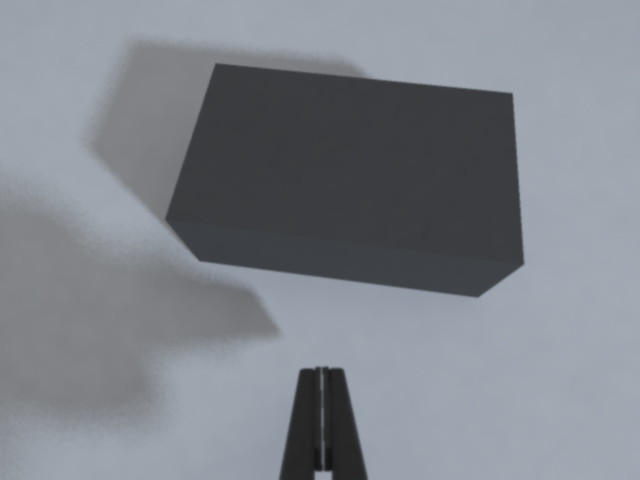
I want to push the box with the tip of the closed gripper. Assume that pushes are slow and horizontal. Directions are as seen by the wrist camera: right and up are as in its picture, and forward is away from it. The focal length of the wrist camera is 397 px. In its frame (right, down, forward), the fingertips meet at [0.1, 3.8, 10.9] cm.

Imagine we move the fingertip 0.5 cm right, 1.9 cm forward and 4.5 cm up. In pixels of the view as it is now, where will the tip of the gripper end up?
[338, 217]

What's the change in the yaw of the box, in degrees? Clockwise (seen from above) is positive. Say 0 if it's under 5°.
0
